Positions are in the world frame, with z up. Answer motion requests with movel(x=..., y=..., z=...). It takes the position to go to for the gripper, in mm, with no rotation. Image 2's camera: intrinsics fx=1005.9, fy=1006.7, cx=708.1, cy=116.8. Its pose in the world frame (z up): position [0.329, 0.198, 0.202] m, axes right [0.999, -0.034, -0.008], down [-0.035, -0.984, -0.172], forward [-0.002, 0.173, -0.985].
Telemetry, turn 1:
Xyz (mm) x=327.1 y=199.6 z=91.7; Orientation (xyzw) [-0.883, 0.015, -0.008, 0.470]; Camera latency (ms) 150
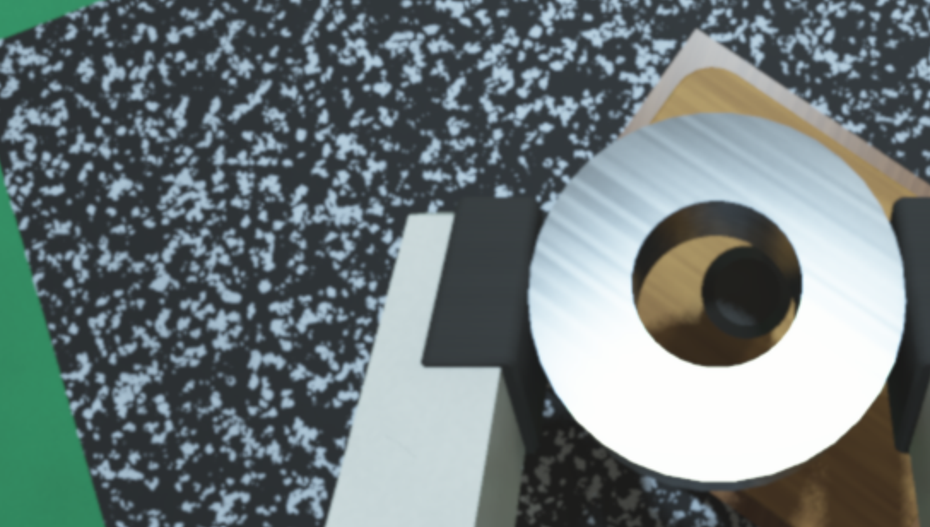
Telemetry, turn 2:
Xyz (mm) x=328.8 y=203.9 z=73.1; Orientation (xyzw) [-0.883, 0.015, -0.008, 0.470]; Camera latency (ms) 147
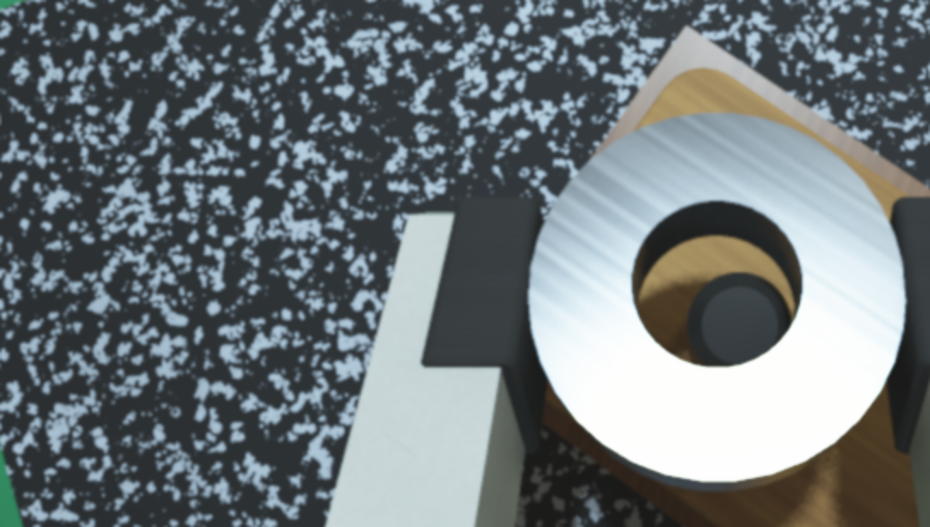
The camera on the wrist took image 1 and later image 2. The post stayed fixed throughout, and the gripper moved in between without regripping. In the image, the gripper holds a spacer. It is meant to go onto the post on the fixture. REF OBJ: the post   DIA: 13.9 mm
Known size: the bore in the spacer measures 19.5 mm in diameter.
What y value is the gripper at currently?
203.9
